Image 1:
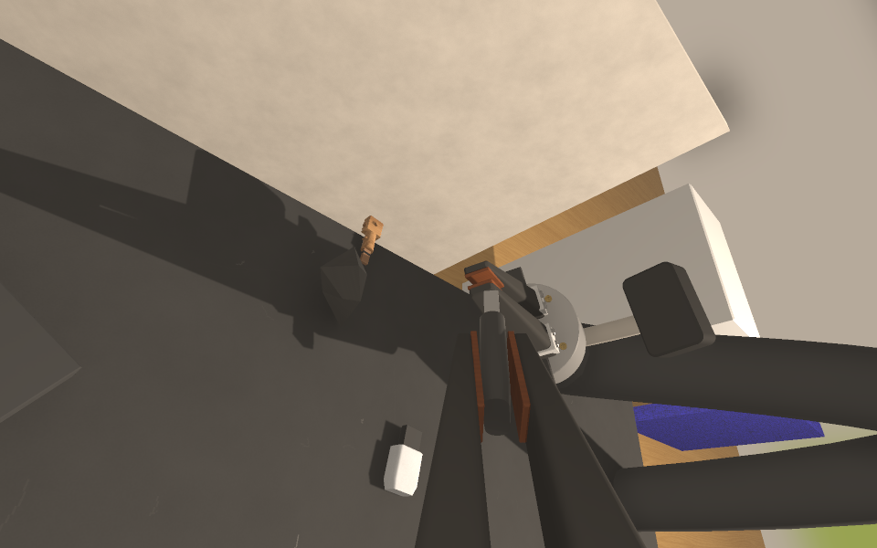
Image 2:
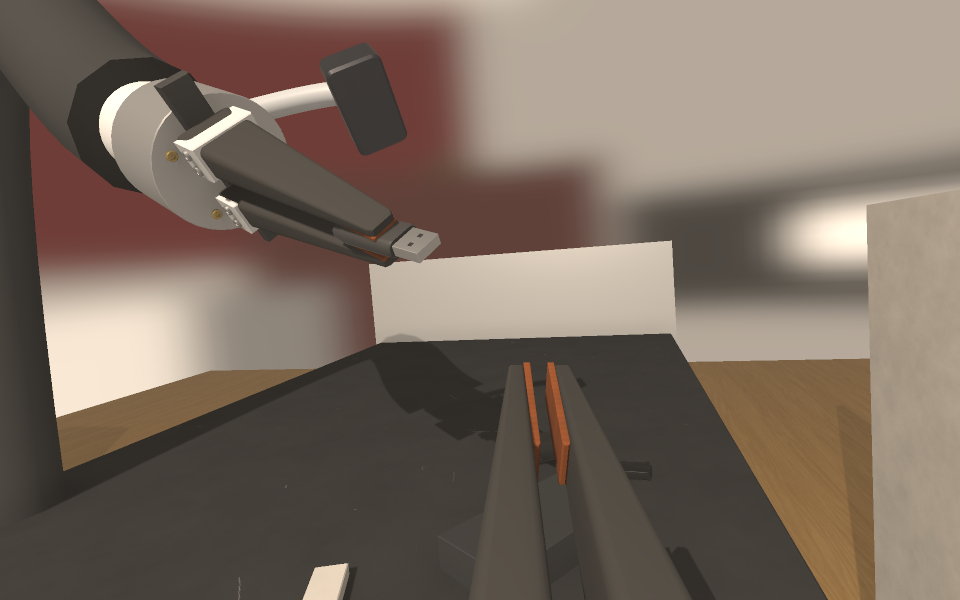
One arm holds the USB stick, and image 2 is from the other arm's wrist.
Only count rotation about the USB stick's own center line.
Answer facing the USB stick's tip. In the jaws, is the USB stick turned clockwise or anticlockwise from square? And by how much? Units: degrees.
5.9° clockwise
